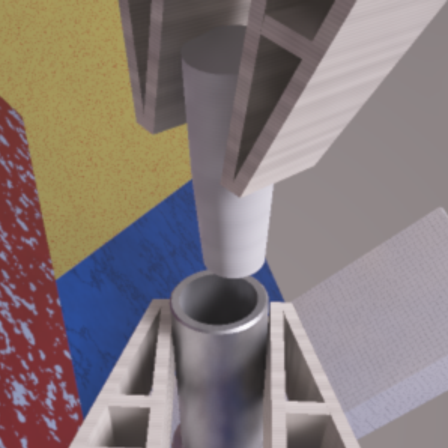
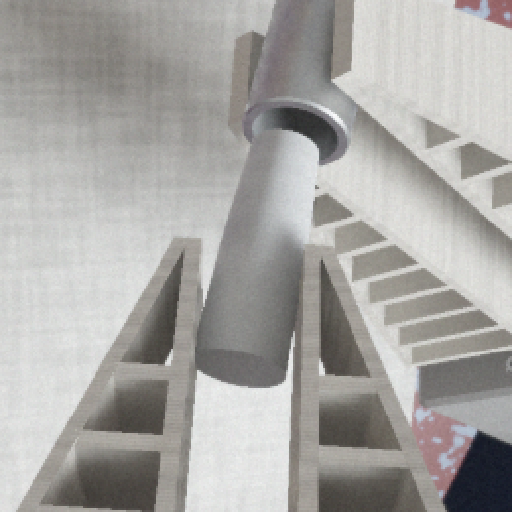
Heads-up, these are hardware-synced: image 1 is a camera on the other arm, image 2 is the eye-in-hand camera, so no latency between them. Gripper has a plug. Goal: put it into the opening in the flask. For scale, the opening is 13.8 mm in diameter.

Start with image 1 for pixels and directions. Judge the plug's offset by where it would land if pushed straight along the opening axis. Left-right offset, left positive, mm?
-2.8 mm

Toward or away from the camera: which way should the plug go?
Toward the camera

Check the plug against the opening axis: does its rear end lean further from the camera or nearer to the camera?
Nearer

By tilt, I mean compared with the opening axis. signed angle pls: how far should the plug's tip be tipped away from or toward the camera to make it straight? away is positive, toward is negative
-2.5°
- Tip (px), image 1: (233, 257)
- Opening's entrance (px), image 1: (218, 298)
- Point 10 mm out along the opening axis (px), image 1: (217, 252)
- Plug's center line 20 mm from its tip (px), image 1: (232, 155)
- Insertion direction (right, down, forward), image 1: [0.07, 0.66, 0.75]
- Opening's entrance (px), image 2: (294, 136)
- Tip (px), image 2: (284, 150)
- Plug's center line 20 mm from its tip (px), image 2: (259, 266)
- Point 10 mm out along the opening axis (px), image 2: (281, 188)
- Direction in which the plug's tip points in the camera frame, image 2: [0.21, -0.93, 0.30]
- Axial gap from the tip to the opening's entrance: 6.1 mm
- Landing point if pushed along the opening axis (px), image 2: (293, 117)
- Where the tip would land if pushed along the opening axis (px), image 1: (234, 285)
